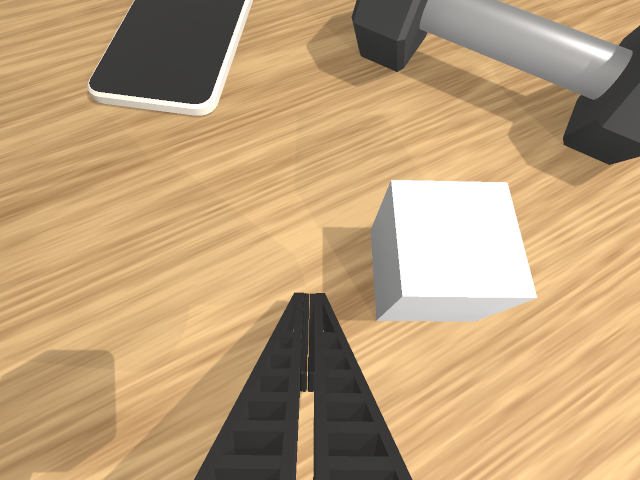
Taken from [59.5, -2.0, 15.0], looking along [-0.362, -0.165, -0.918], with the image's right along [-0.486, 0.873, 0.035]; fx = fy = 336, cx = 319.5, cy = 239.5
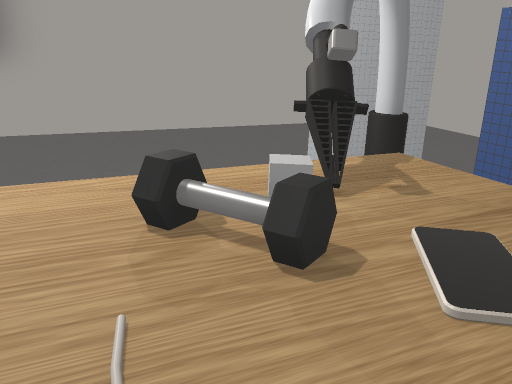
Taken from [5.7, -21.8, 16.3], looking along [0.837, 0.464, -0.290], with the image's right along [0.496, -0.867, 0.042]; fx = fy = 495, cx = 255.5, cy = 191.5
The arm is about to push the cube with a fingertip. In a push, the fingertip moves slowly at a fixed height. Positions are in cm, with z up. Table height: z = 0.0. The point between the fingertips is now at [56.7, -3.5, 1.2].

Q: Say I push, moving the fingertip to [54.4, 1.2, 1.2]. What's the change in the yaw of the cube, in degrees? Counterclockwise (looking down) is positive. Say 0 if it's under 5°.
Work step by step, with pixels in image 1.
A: The push goes from [309, 301] to [435, 310].
In image 1, it goes mostly right.
The center of mass is at [436, 256]. Projected to the push's height, it's at [428, 265].
The push's line passes below the center of mass.
Pushing right, below the center of mass, turns it counterclockwise.
Answer: 41

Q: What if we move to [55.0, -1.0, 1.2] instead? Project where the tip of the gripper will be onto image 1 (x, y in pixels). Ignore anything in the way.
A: [381, 296]

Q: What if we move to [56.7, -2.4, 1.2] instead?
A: [333, 314]
